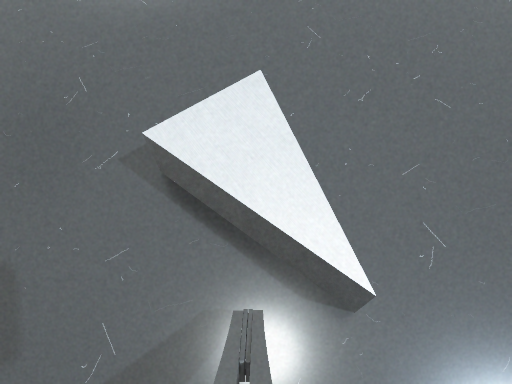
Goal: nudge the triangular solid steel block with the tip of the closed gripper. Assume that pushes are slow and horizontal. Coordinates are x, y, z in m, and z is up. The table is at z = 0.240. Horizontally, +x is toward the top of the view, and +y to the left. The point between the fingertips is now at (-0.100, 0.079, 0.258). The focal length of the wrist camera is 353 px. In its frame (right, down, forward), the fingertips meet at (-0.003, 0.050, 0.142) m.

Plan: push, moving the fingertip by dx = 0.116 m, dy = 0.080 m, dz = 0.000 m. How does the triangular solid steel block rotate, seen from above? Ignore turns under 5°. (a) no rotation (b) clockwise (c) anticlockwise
a

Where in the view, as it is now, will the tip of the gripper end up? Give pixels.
(109, 101)
